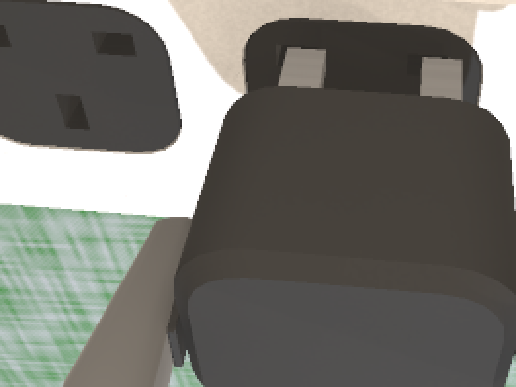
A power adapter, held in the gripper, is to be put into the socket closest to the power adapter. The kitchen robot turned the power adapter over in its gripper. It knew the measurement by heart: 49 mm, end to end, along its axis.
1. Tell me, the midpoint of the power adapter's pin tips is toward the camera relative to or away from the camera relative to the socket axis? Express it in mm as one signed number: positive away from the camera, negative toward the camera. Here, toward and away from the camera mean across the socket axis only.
-1.7
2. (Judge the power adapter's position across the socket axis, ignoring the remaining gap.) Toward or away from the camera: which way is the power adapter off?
Toward the camera
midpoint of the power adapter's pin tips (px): [372, 103]
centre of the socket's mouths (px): [360, 103]
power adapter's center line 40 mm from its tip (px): [350, 303]
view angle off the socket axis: 43°
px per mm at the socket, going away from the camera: 4.2
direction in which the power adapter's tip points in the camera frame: [0.09, -0.66, 0.74]
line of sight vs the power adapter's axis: 43°
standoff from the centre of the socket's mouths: 1.5 mm
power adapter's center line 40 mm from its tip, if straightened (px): [350, 303]
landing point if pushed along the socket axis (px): [373, 97]
